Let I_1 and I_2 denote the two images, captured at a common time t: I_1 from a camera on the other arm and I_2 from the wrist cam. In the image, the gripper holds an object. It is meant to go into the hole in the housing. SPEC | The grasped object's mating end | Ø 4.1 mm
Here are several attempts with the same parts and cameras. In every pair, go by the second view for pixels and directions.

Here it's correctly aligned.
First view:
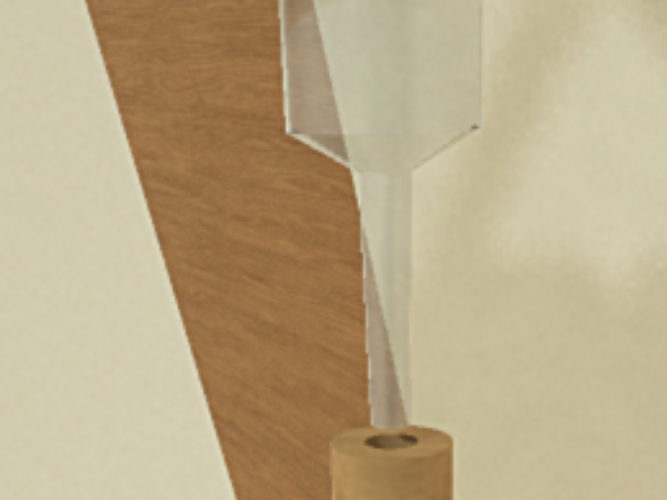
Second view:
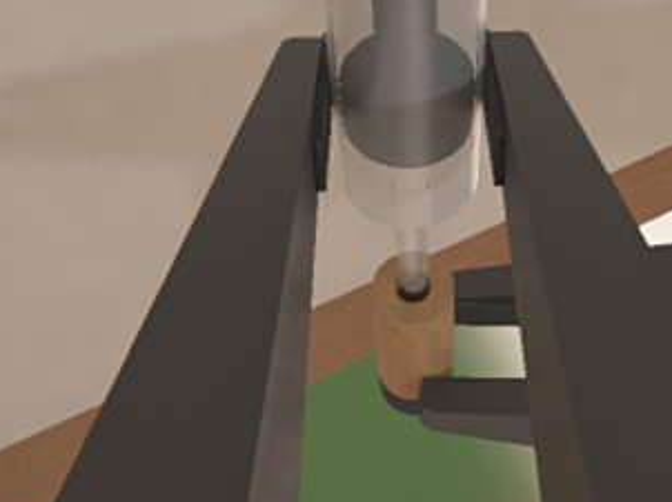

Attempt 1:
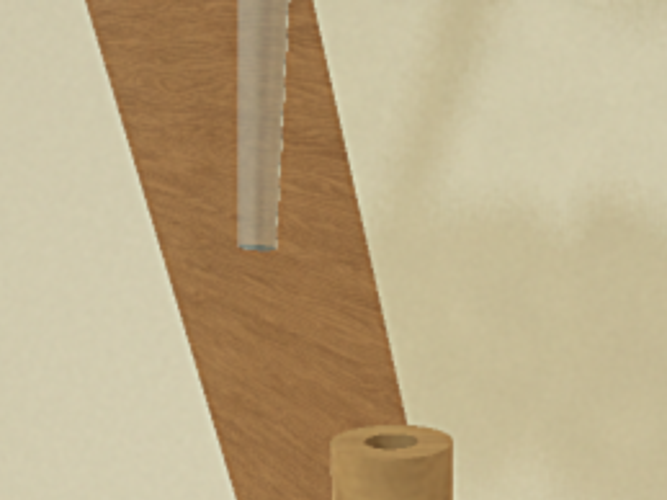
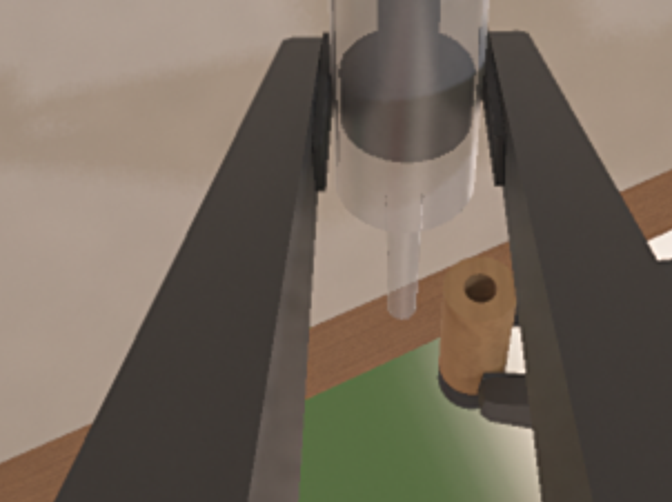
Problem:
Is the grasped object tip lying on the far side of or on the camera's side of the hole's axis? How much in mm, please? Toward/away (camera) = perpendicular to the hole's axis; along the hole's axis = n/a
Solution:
12.2 mm to the camera's side
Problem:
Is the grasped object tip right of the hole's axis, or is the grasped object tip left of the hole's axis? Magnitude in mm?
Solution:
9.8 mm left
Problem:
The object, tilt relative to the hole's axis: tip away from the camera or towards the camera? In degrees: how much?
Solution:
5° towards
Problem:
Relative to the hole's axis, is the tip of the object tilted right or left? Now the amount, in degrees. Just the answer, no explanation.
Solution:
0°

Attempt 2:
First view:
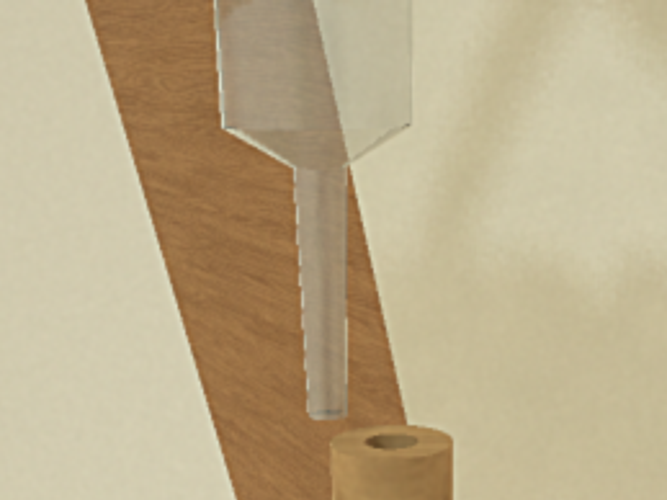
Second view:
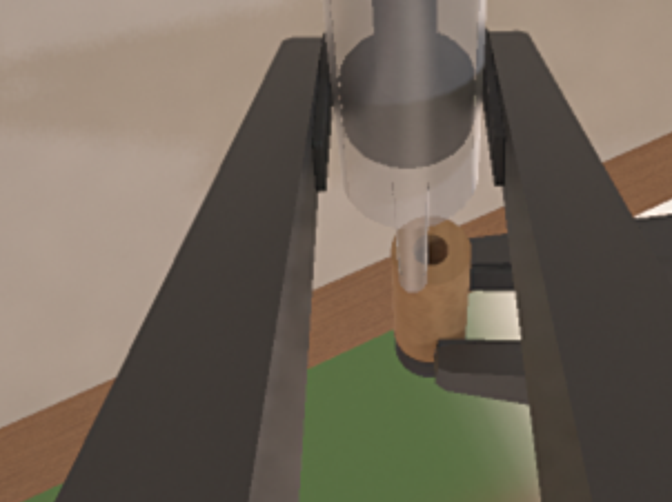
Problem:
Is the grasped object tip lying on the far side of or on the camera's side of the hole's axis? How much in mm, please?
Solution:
5.3 mm to the camera's side
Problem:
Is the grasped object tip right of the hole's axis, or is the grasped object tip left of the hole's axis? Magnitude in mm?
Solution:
2.2 mm left
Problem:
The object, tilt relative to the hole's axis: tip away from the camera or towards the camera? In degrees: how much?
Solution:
1° towards
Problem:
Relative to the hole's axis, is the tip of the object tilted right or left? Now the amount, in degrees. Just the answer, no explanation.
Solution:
0°

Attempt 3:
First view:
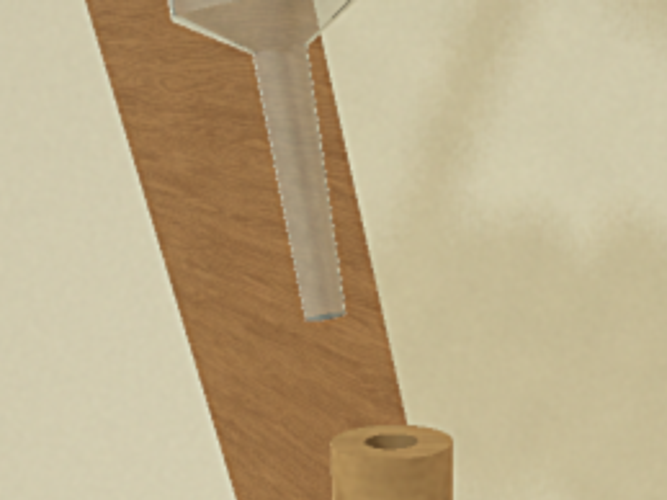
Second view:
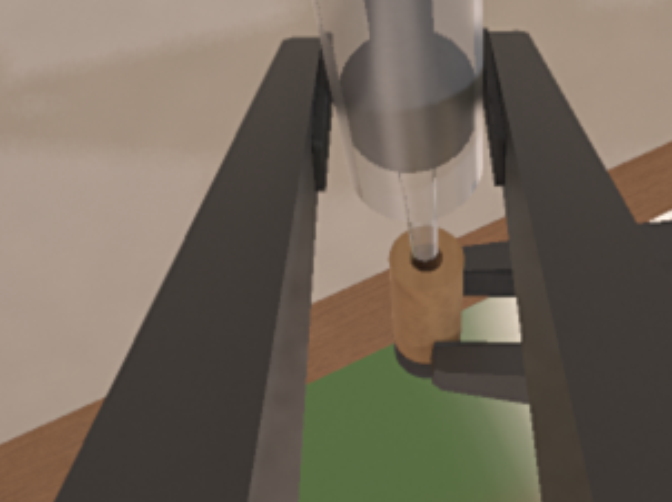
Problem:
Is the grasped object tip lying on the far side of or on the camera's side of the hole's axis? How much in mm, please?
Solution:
5.0 mm to the camera's side
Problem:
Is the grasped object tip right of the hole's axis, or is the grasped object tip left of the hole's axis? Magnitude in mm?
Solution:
0.2 mm left
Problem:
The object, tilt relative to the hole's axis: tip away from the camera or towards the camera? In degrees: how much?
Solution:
8° away
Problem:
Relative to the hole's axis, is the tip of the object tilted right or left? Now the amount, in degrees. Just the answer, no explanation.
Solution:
2° right

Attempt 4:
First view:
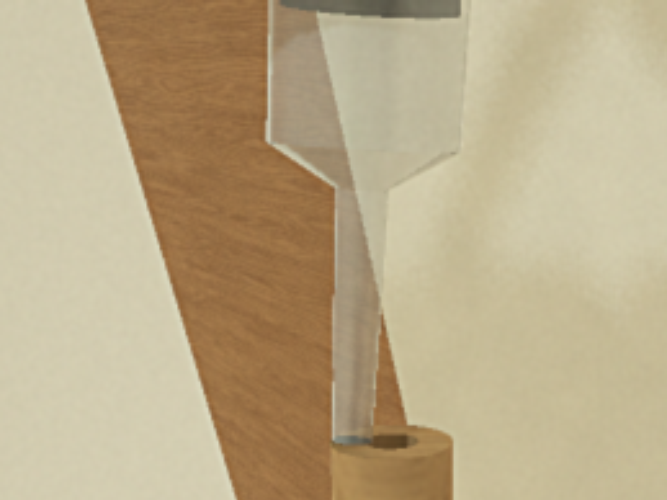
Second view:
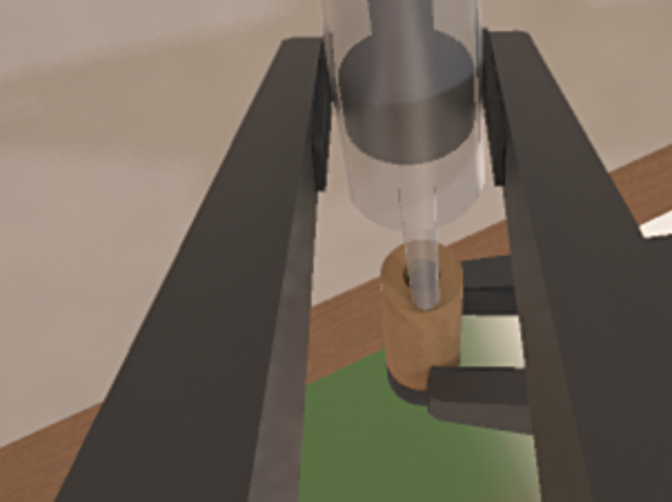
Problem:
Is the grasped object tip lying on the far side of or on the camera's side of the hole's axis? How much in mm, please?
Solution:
3.3 mm to the camera's side
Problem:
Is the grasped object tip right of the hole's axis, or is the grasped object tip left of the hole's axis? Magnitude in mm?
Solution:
0.4 mm right
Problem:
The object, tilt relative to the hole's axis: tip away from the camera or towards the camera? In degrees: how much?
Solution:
4° towards
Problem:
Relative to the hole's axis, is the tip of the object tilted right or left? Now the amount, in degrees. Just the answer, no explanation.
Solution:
2° right

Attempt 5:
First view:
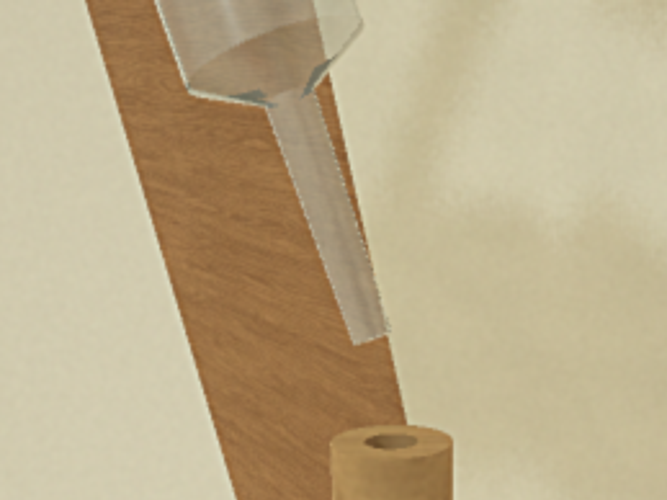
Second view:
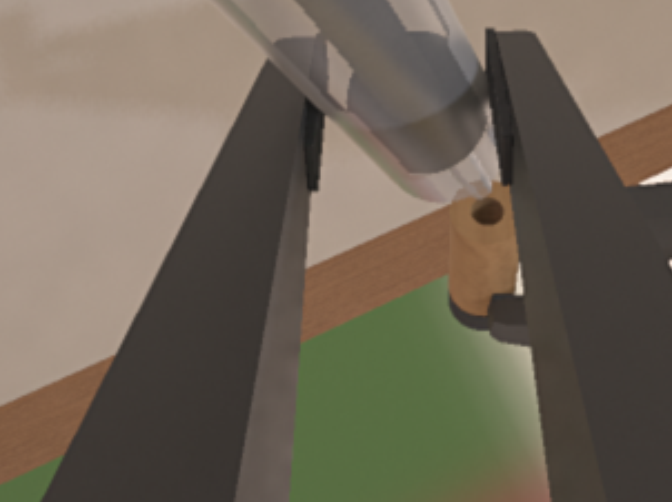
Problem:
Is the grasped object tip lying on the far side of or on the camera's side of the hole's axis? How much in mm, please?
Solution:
1.5 mm to the camera's side
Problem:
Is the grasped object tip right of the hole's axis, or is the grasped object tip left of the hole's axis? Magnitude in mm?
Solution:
1.2 mm left
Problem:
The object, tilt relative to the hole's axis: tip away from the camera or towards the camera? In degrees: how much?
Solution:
20° away
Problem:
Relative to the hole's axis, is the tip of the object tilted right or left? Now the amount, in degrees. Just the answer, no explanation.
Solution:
11° right
